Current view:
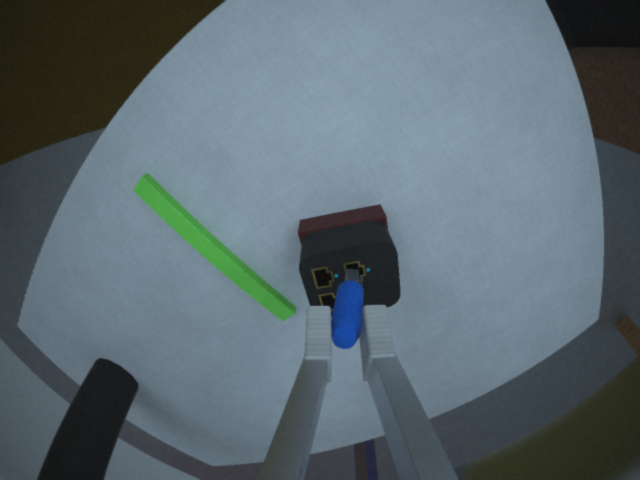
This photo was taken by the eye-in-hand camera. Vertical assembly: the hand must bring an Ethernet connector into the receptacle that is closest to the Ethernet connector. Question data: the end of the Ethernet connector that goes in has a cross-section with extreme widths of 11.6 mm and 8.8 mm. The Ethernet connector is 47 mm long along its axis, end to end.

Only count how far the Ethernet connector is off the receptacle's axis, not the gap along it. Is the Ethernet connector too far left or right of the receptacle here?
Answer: left
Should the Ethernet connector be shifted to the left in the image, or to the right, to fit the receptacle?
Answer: It should be shifted to the right.
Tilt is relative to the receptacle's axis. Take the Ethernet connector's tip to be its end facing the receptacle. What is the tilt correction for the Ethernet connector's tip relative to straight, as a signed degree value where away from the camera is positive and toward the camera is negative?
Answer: -7°
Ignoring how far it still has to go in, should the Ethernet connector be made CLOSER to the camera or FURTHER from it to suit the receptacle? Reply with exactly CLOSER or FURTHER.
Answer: FURTHER
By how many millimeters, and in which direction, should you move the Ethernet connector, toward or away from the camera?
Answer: 4.6 mm away from the camera
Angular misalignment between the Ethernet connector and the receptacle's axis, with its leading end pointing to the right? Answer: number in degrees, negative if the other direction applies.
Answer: 8
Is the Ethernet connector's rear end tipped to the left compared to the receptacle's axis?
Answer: Yes
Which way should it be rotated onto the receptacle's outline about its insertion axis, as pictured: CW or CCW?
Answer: CCW
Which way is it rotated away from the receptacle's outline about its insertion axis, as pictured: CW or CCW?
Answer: CW
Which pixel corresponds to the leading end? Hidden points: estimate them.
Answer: (352, 278)
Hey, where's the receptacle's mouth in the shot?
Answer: (353, 272)
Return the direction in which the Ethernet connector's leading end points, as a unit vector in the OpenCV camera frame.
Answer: [0.16, -0.38, 0.91]
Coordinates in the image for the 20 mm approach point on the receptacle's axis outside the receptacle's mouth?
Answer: (356, 294)
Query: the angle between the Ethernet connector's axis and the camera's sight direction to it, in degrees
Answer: 30 degrees
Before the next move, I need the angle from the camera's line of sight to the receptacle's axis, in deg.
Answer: 35 degrees
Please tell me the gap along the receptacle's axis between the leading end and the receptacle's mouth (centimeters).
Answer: 1.20 cm
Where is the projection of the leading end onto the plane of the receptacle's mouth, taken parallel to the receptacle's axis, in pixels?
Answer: (350, 266)
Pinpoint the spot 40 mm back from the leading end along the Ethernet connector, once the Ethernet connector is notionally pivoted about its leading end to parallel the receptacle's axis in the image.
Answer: (360, 334)
